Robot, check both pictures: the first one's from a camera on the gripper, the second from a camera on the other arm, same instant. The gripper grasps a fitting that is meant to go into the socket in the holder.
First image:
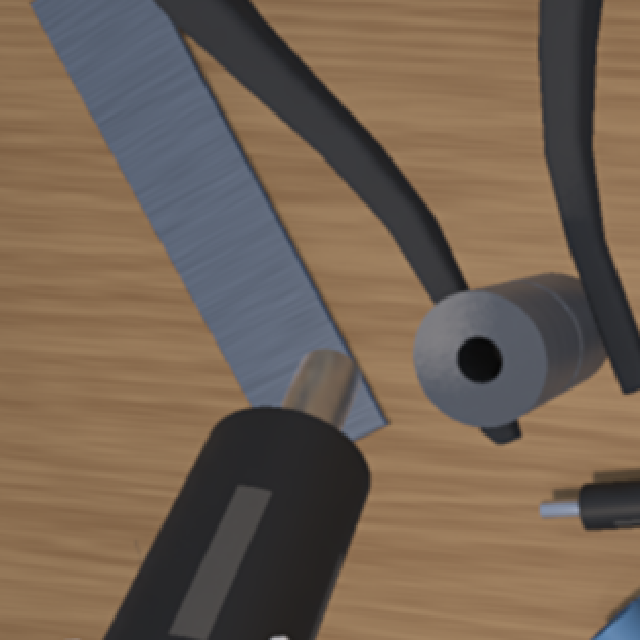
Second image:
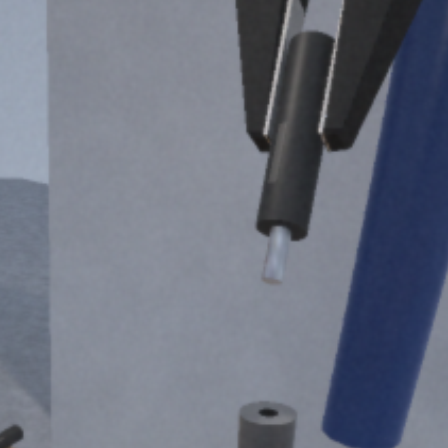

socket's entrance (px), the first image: [479, 360]
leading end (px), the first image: [331, 371]
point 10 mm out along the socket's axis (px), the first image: [442, 374]
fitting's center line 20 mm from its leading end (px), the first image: [249, 559]
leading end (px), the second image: [271, 281]
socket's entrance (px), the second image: [268, 412]
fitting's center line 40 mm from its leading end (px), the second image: [306, 95]
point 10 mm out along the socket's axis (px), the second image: [271, 373]
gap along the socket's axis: 31.6 mm
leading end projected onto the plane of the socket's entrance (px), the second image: [262, 418]
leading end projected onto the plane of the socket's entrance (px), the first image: [476, 325]
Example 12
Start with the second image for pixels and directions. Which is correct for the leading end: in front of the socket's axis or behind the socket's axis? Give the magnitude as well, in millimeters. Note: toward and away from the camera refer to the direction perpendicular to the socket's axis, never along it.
in front, 3.3 mm
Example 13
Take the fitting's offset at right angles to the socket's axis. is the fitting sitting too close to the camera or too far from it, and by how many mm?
too close to the camera, 3.3 mm
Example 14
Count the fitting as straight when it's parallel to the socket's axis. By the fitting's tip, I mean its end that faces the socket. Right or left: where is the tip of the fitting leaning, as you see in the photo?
left
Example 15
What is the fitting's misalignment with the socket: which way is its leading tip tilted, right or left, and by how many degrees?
Left, 7 degrees
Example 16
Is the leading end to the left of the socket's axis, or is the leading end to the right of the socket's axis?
left
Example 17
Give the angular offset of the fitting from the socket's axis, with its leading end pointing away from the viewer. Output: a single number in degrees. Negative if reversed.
-30
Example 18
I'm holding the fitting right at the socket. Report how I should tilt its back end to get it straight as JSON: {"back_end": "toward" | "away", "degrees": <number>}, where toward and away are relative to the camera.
{"back_end": "toward", "degrees": 30}
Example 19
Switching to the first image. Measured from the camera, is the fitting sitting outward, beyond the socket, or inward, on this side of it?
Inward
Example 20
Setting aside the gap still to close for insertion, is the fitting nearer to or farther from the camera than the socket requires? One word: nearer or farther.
nearer
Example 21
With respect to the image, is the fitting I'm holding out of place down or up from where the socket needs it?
up
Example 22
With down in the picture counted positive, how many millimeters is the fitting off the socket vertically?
-3.4 mm
